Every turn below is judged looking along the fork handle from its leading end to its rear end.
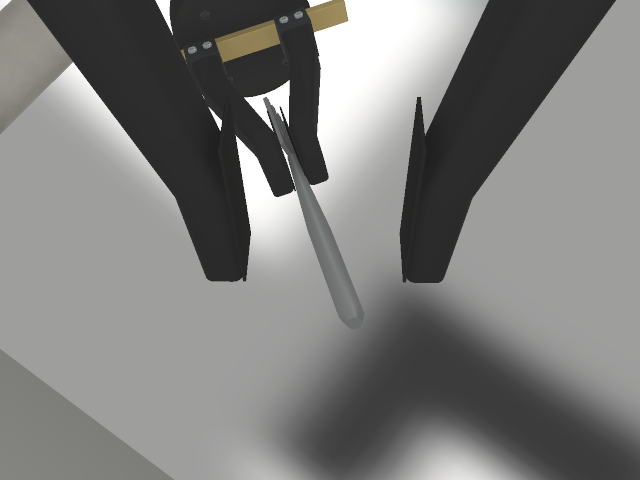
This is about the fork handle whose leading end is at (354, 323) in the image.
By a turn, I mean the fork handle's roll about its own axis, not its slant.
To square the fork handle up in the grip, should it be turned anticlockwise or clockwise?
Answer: clockwise
